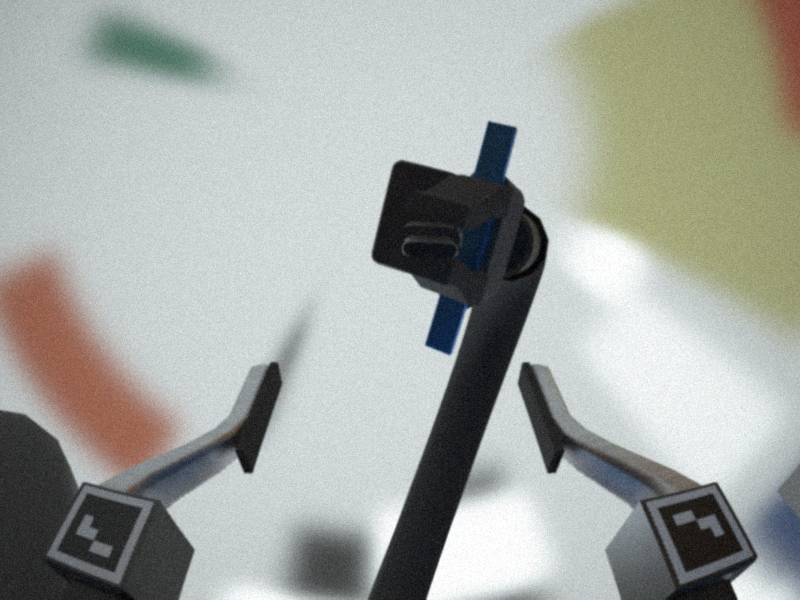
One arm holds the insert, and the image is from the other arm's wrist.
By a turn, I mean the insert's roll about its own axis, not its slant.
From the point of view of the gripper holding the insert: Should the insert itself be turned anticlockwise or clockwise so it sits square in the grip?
Anticlockwise
